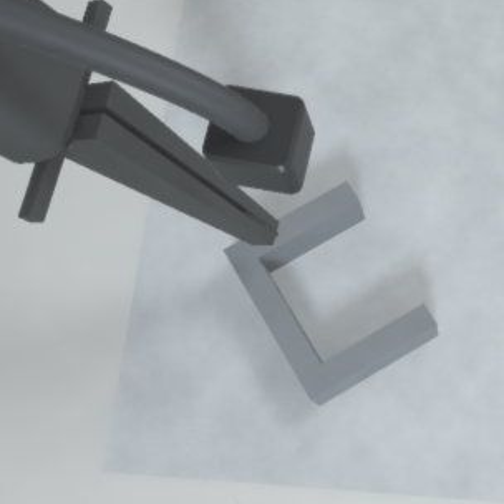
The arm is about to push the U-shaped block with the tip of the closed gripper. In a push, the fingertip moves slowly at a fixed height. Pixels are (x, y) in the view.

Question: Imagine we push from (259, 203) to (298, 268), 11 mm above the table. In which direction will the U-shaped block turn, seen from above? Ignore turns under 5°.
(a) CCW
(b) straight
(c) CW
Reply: b
